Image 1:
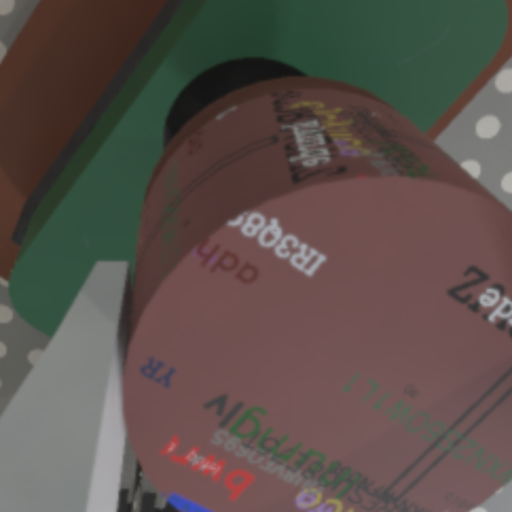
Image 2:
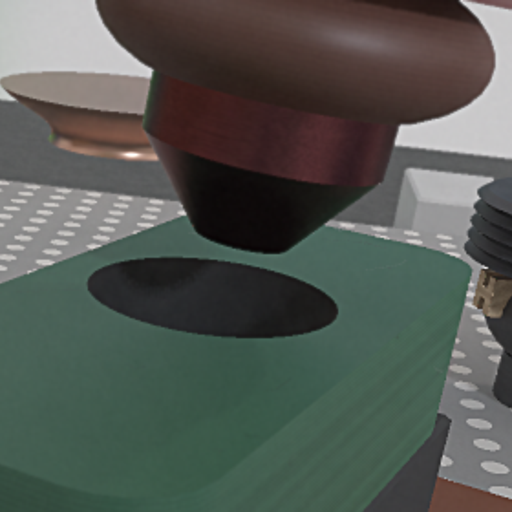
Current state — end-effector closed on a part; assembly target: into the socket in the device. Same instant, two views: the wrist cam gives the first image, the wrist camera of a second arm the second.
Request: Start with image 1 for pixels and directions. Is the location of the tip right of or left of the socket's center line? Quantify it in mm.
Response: 3 mm right

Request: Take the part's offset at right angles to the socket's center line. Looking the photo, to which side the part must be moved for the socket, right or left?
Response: Left

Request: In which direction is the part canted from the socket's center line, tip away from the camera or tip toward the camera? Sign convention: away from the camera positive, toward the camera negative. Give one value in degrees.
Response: -1

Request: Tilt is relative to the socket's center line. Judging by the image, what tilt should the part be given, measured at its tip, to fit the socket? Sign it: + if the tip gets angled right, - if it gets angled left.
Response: 6°

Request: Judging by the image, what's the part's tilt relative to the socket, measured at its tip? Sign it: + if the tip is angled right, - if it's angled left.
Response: -6°

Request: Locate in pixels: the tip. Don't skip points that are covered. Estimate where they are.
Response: (267, 161)

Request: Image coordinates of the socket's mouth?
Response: (250, 145)

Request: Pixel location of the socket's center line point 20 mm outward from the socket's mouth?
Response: (255, 194)

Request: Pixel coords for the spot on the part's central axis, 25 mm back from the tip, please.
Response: (293, 230)

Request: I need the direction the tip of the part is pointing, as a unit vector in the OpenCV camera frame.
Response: [-0.10, -0.52, 0.85]

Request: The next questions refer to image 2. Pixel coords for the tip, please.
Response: (241, 238)

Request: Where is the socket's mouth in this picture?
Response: (212, 294)

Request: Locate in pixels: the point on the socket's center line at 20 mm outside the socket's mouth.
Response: (235, 123)

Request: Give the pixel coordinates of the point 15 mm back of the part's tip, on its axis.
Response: (273, 108)

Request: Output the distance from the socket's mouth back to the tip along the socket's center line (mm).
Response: 7

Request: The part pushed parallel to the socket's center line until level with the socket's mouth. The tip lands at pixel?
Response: (233, 295)

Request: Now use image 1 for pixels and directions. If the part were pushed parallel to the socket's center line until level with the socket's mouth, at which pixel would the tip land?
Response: (265, 145)

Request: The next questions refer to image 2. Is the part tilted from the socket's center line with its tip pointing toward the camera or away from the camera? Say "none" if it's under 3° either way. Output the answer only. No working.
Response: none

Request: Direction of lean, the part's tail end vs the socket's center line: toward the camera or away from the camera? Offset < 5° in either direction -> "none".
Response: none
